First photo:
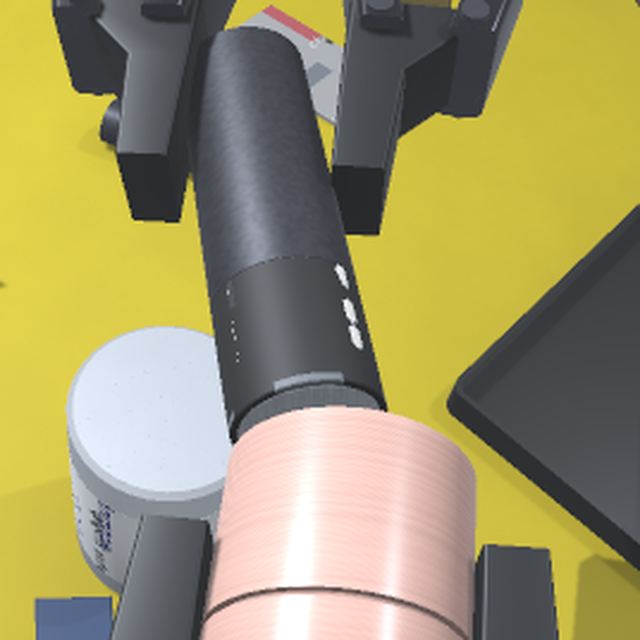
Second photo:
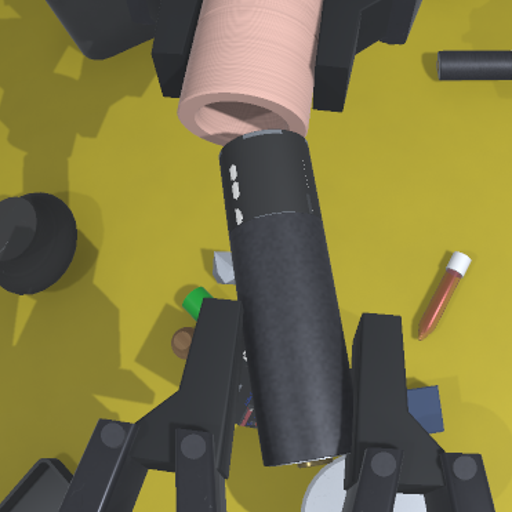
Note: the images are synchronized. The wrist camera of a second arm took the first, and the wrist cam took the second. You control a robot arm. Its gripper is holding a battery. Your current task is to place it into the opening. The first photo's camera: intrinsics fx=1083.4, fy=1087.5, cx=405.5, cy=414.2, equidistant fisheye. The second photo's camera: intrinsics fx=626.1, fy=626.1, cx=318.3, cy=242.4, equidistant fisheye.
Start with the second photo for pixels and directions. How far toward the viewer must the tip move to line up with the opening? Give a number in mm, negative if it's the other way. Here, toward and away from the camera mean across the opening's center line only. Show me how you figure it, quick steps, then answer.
The second photo: tip at (263, 150), opening at (241, 124)
The first photo: tip at (309, 427), opening at (352, 477)
Let g be the gap along the axis, d the offset away from the second photo's camera, and s the offset to the right in the second photo
s ≈ 6.0 mm
In the second photo it looks 5.2 mm out along the axis: 0.9 g + 0.43 d - 0.01 s = 5.2
In the first photo it looks 5.9 mm out along the axis: 0.85 g - 0.52 d - 0.07 s = 5.9
Solving: g = 6.5 mm, d = -1.5 mm
Answer: -1.5
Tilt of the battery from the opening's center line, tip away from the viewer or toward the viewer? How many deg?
Away, 5°
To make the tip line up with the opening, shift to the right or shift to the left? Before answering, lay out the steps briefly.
Tip at (263, 150), opening at (241, 124)
Gap along the axis ≈ 6.5 mm
Pushed straight in, it lands at (267, 125)
Its miss has a component of 25.4 px to the right
Scale that way ≈ 4.21 px/mm
Offset = 25.4 / 4.21 = 6.0 mm
Answer: Left
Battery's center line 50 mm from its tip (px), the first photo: (256, 155)
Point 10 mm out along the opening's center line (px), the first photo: (358, 413)
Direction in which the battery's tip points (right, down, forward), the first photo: [0.22, 0.84, -0.50]
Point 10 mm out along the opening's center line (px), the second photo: (235, 162)
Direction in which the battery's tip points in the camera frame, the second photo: [-0.17, -0.93, 0.31]
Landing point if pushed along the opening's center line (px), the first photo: (304, 469)
